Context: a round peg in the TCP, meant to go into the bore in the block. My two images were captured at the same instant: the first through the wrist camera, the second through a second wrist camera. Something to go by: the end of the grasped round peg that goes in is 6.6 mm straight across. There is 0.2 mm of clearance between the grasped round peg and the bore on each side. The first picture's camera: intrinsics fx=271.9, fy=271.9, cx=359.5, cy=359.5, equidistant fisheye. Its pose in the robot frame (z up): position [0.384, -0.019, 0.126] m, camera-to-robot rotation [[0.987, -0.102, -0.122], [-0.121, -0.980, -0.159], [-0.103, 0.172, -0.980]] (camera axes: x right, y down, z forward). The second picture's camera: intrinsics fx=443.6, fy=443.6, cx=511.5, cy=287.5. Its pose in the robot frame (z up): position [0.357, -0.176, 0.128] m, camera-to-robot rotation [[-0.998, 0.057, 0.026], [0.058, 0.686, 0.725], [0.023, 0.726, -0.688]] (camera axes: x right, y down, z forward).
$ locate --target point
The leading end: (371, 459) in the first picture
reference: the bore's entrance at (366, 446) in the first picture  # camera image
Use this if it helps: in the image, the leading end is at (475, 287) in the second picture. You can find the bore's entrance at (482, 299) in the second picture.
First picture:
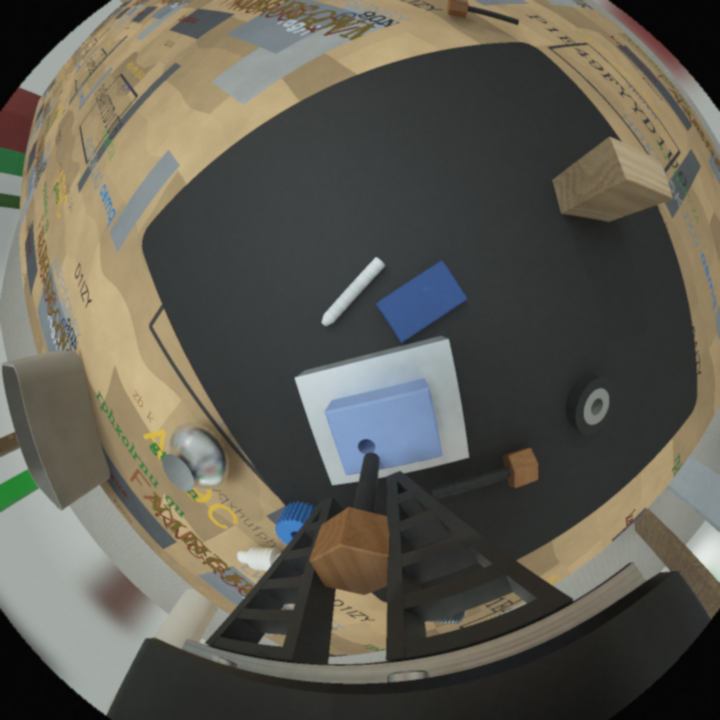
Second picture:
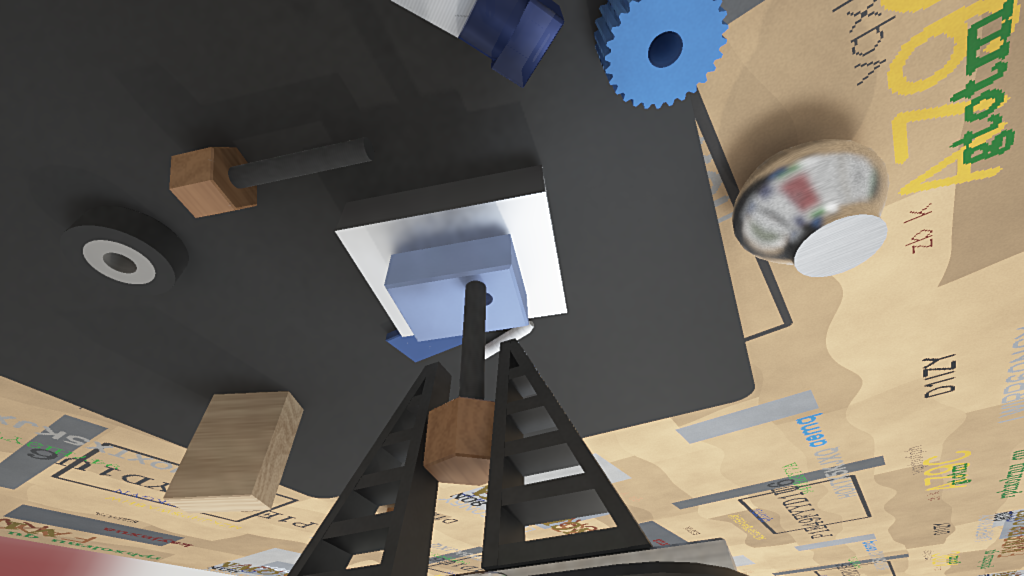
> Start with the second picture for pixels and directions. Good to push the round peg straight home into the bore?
No. Shift the round peg 2.1 mm right and 5.6 mm to the far side. Then guide it straight in.
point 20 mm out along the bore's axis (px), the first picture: (361, 474)
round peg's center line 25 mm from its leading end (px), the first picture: (366, 496)
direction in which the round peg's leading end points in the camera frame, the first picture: [0.11, -0.14, 0.98]
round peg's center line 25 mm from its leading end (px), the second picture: (473, 354)
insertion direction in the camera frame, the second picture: [-0.02, -0.73, 0.69]
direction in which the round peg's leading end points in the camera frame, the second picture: [-0.02, -0.75, 0.67]
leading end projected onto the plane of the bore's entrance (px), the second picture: (475, 287)
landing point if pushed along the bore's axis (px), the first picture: (371, 459)
